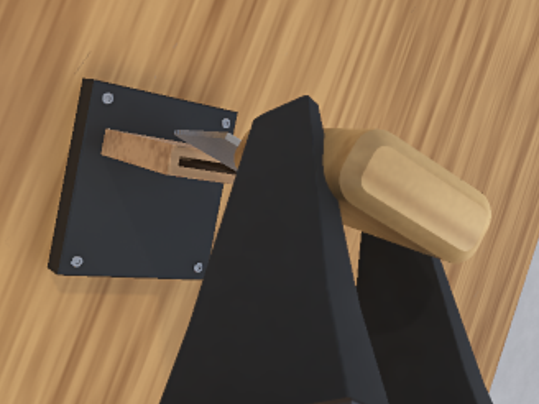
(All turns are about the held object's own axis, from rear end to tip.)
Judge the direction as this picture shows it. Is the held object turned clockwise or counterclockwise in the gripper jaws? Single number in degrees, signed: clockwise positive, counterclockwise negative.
-2.5
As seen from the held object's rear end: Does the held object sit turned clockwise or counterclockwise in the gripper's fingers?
Counterclockwise
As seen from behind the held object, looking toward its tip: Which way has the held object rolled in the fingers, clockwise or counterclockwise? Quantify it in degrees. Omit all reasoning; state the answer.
Counterclockwise, 2.5°
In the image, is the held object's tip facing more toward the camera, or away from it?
Away
